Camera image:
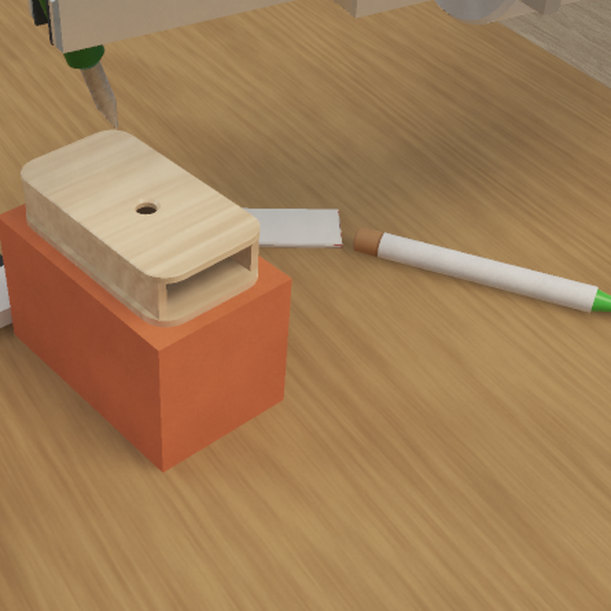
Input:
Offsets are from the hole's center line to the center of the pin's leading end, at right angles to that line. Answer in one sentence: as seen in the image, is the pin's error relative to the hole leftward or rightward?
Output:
Its error is leftward.
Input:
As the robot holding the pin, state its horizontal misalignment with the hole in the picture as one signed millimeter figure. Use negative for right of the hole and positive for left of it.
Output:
+7.6 mm
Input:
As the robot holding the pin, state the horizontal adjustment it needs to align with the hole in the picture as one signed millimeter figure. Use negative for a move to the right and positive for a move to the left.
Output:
-7.6 mm
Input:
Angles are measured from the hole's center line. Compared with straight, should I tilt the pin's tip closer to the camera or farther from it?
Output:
Closer to the camera.
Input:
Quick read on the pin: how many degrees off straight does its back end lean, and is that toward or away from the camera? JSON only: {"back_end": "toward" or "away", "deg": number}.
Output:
{"back_end": "toward", "deg": 8}
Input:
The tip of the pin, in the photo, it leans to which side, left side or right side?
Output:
right
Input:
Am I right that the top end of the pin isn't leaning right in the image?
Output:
Yes
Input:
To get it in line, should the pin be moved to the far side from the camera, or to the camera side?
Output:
To the far side from the camera, 6.6 mm.
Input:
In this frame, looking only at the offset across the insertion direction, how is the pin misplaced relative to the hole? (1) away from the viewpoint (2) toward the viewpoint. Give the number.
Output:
2
